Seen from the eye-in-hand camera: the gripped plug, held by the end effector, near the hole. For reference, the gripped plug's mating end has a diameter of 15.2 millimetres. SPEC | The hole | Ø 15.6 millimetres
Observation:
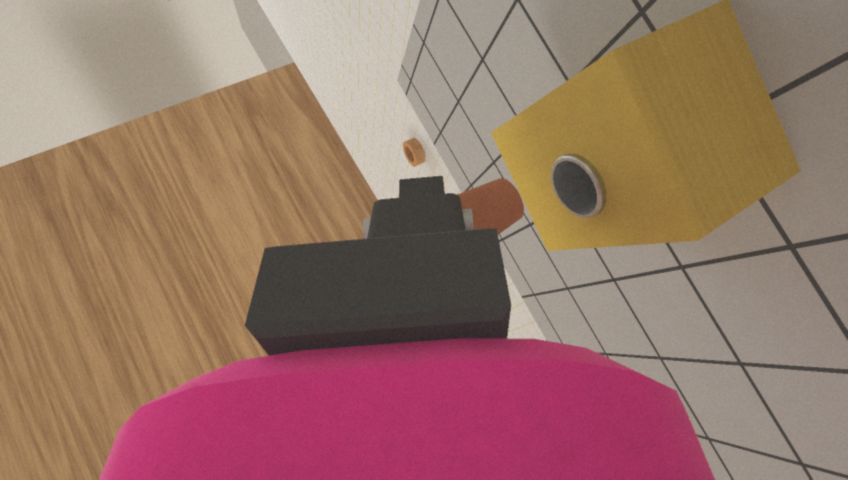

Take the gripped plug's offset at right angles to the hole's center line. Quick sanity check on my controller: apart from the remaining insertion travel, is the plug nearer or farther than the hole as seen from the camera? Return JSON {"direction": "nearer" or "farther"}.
{"direction": "farther"}
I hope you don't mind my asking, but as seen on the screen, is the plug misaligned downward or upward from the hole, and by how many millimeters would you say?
Upward, 5.6 mm
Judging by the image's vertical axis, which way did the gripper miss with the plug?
Up
